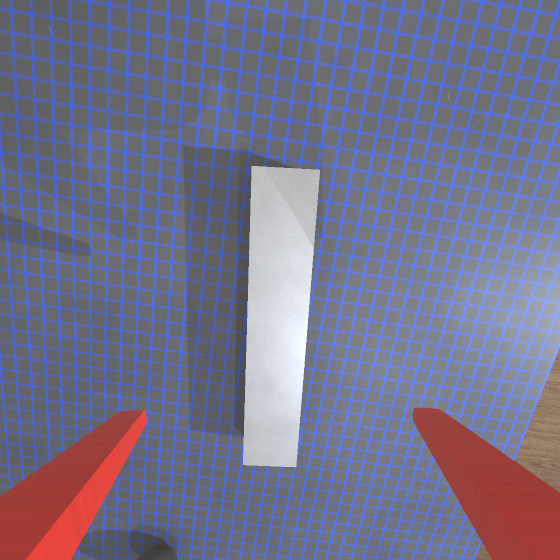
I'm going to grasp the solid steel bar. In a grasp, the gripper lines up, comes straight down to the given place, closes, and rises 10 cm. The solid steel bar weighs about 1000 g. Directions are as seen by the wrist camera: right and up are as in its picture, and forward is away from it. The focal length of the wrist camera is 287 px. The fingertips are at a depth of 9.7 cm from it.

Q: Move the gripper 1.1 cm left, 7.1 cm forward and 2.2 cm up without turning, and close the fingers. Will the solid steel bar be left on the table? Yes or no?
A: No
